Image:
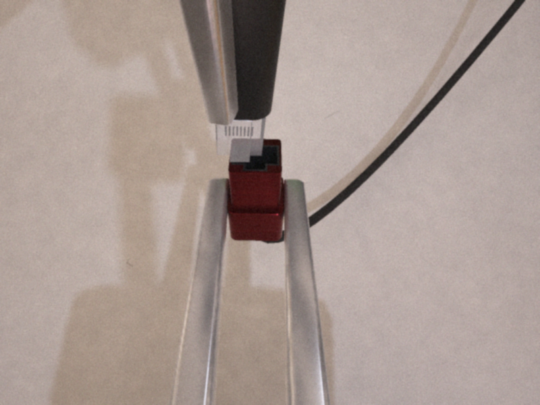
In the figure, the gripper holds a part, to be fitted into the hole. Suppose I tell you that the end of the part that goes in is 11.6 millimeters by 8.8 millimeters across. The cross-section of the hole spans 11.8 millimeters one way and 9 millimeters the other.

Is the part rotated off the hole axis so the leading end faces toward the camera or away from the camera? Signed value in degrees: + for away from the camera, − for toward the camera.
7.2
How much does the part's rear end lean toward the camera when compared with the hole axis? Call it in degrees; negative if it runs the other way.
7.2
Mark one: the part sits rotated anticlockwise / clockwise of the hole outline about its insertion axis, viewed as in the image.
anticlockwise
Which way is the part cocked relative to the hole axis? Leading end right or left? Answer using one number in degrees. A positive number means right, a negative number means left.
-3.9
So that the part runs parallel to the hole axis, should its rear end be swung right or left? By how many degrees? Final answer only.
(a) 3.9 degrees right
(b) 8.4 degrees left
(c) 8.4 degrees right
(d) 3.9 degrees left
d
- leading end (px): (239, 146)
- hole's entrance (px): (255, 154)
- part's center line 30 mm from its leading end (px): (242, 42)
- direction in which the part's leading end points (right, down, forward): [-0.10, 0.53, 0.84]
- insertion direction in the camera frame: [-0.02, 0.63, 0.77]
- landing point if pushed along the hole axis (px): (239, 155)
